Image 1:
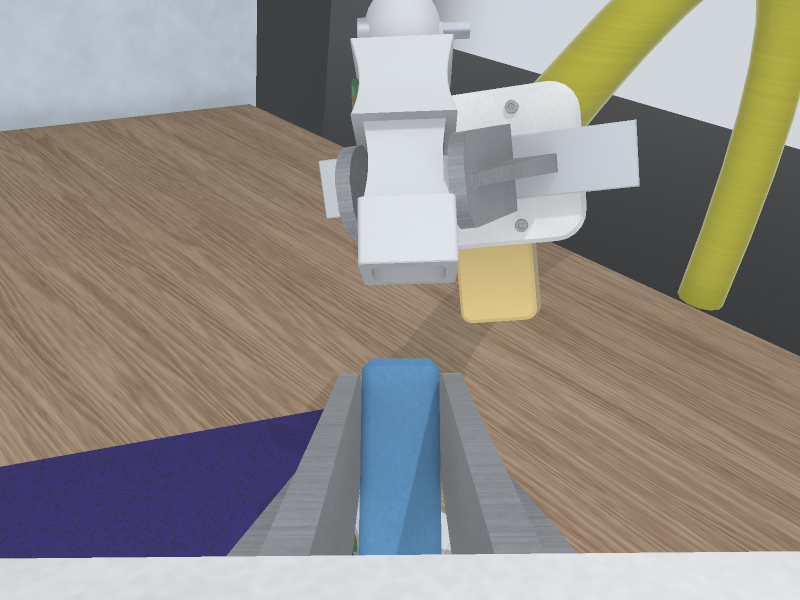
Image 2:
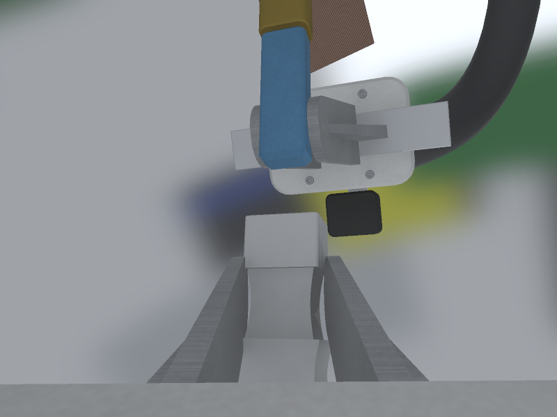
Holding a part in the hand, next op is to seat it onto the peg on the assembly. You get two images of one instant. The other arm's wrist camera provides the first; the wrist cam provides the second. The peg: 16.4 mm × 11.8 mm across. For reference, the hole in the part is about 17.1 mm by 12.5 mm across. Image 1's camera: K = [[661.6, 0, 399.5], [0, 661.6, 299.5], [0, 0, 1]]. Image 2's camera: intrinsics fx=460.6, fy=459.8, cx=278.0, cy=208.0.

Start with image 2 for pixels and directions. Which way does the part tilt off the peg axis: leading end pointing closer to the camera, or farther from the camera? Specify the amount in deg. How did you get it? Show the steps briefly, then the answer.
If it were straight, the part would be seen about 73° from end-on
It's seen about 75° from end-on
Its back end leans 75 - 73 = 2° farther from the camera, so its leading end points closer to the camera
Final answer: Closer, 2°
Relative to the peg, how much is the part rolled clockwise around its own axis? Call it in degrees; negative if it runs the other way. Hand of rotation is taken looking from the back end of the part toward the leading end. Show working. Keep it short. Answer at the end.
Across its leading end, its midline runs from [253, 222] to [323, 219]
Matched to the peg, that would run from [253, 222] to [323, 219]
So it's rolled about 0°
Final answer: 0
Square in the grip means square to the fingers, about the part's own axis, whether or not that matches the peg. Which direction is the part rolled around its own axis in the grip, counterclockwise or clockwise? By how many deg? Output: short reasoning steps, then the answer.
Across its leading end, its midline runs from [253, 222] to [323, 219]
Square in the fingers, that would run from [251, 220] to [323, 221]
So it's rolled about 15° counterclockwise
Final answer: Counterclockwise, 15°
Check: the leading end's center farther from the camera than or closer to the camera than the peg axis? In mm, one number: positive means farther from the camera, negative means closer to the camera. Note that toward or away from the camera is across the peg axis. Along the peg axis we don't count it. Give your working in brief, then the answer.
Image 2: leading end at [287, 221], peg at [285, 163]
Image 1: leading end at [409, 274], peg at [400, 361]
Let g be the gap along the axis, d the offset away from image 2's camera, and s the offset to the right in image 2
s ≈ 0.7 mm
In image 2 it looks 17.9 mm out along the axis: 0.91 g + 0.41 d = 17.9
In image 1 it looks 1.8 mm across the axis (right is positive): -0.29 d + 0.96 s = 1.8
Solving: g = 21.4 mm, d = -3.9 mm
Final answer: -3.9
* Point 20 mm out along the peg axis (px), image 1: [401, 274]
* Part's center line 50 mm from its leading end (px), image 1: [403, 83]
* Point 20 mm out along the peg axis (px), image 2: [285, 220]
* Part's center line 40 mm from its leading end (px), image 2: [285, 355]
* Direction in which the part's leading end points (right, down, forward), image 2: [0.02, -0.96, 0.29]
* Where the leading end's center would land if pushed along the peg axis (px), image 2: [287, 158]
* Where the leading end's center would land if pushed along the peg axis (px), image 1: [409, 364]
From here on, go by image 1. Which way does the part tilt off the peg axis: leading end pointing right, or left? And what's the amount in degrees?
Right, 1°
